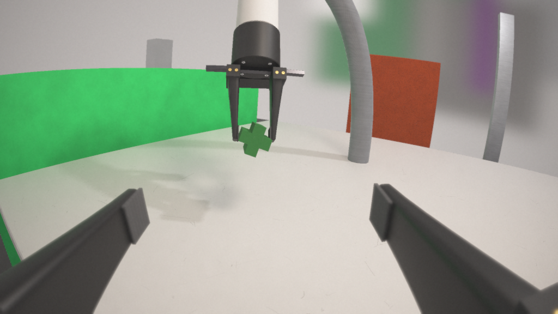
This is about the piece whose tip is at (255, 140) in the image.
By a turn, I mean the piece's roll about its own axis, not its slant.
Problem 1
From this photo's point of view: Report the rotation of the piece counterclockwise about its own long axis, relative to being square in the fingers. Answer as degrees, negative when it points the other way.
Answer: -18
